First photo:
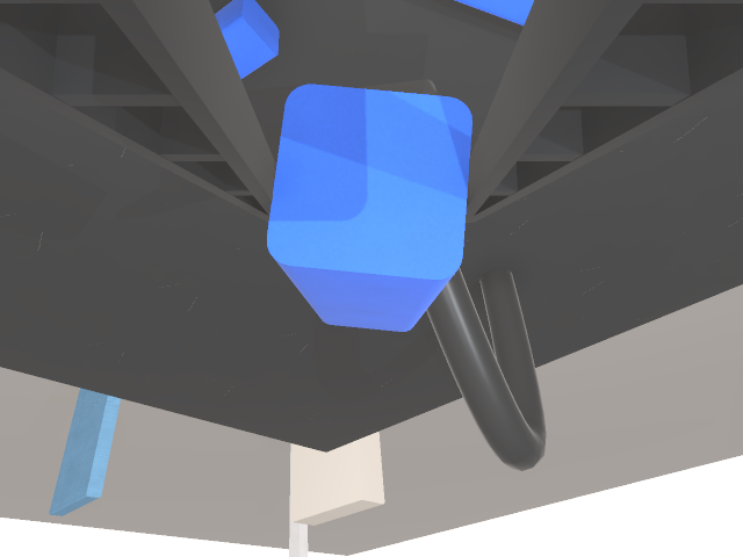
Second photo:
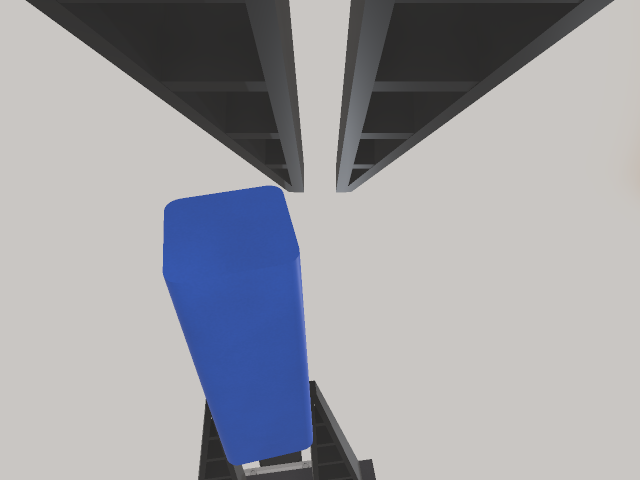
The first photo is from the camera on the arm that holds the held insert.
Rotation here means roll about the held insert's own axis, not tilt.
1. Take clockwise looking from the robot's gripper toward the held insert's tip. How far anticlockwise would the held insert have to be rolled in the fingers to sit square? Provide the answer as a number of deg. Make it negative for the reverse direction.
6

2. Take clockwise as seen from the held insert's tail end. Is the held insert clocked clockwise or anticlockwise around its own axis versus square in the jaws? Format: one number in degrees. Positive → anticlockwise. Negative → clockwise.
-6

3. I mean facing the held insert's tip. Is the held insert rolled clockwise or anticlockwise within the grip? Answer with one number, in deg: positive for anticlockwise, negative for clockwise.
6

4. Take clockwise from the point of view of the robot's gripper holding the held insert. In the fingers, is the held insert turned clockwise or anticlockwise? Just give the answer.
clockwise

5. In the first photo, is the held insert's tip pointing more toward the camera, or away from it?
away
